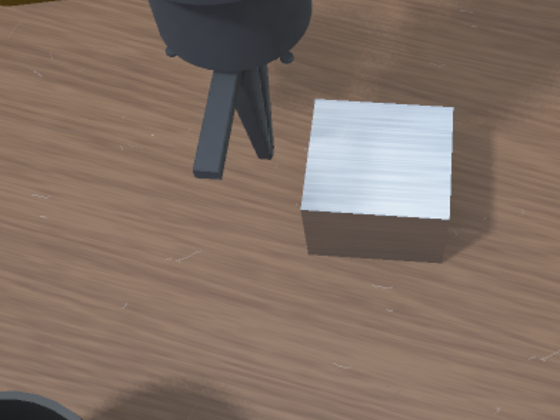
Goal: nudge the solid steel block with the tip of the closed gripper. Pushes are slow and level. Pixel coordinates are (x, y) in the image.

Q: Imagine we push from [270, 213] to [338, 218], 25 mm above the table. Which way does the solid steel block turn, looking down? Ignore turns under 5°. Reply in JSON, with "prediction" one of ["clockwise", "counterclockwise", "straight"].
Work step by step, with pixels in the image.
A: In the image, it goes mostly right.
The center of mass is at [379, 182].
The push's line passes below the center of mass.
Pushing right, below the center of mass, turns it counterclockwise.
Answer: {"prediction": "counterclockwise"}
